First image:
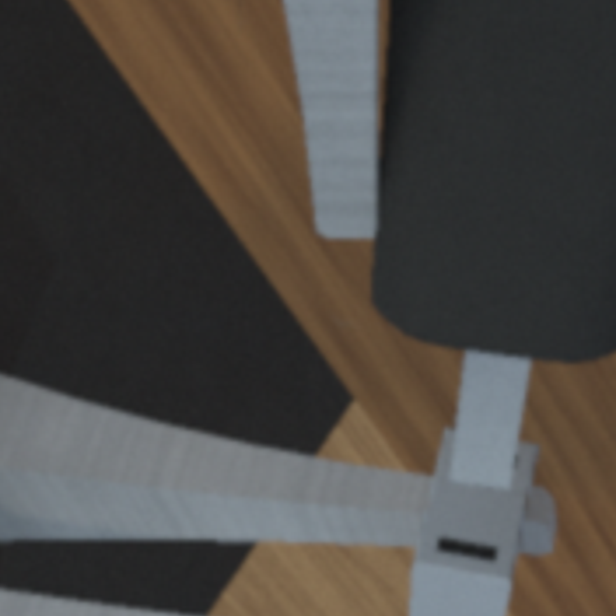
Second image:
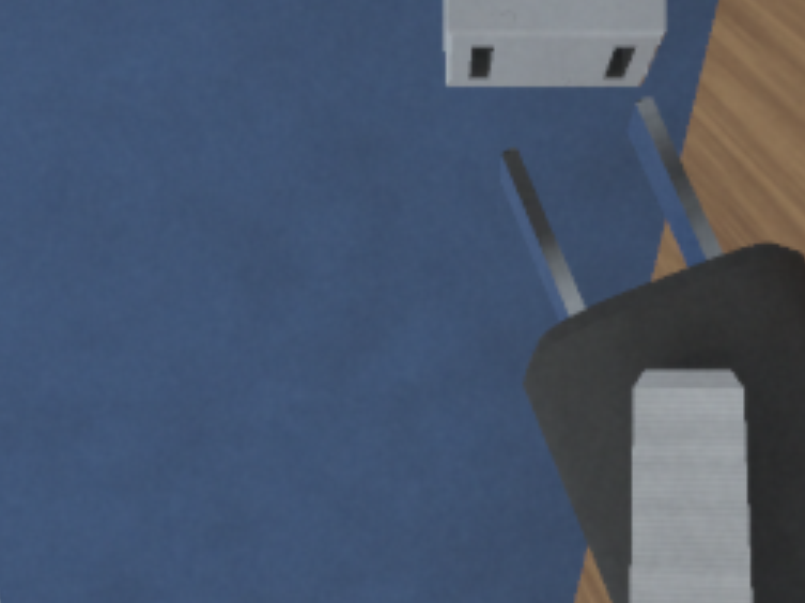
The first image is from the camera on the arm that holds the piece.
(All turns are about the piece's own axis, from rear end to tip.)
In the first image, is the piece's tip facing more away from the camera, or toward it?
Away
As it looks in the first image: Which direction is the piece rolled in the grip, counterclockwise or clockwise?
Clockwise
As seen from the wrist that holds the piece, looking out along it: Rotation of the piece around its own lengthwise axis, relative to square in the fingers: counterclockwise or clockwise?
Clockwise
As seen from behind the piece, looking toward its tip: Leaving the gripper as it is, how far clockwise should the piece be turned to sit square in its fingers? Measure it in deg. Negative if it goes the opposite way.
-8
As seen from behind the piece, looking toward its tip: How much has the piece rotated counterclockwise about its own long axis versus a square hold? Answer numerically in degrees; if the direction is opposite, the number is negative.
-8
